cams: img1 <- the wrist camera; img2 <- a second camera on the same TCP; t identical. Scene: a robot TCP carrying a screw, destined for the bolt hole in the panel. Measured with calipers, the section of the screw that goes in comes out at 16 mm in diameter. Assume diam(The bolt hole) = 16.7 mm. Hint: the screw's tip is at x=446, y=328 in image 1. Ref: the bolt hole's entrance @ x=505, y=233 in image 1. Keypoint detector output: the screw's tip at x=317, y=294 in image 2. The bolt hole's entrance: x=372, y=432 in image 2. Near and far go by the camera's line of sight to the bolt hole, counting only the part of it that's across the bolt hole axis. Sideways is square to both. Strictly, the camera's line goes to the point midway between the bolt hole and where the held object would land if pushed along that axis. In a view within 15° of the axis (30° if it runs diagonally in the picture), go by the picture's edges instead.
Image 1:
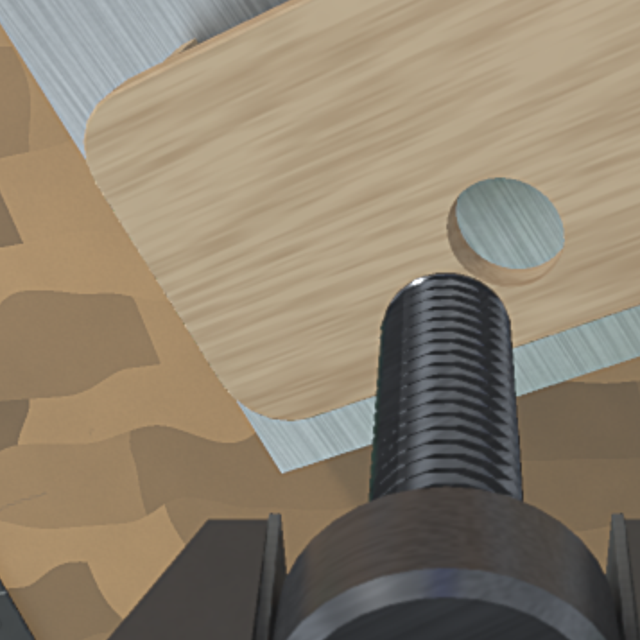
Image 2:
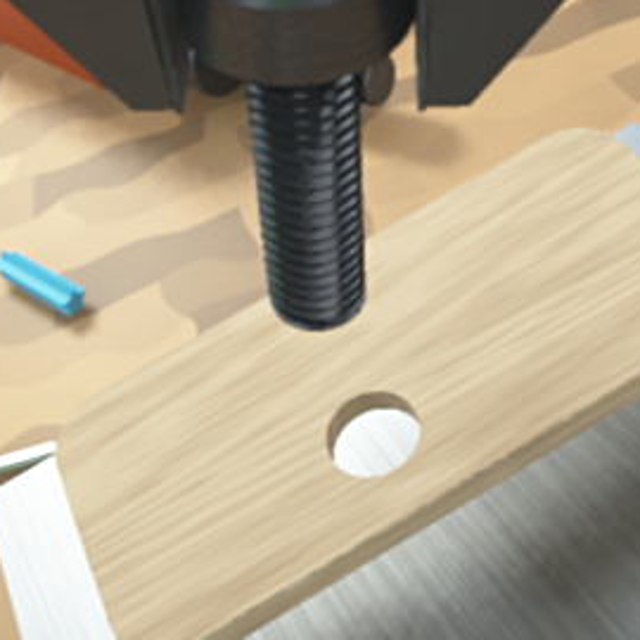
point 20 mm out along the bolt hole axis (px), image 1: x=473, y=300
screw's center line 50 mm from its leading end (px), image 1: x=446, y=581
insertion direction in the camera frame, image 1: [0.23, -0.54, 0.81]
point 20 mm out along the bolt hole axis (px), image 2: x=341, y=365
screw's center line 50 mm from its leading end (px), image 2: x=300, y=49
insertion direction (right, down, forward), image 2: [0.32, 0.73, 0.61]
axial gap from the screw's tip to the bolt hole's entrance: 34.1 mm
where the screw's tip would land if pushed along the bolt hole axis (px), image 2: x=371, y=414
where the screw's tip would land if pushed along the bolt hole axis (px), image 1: x=504, y=210
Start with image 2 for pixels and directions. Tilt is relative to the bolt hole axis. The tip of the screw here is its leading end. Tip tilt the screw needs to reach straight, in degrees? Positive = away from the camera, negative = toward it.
-3.9°
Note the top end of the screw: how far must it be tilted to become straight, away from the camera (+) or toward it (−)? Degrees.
3.9°
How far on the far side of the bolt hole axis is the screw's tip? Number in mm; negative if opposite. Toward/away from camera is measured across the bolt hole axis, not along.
3.4
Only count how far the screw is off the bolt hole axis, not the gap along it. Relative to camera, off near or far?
Far
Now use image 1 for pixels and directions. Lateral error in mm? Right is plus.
-1.5 mm
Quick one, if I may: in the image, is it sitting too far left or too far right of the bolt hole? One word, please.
left
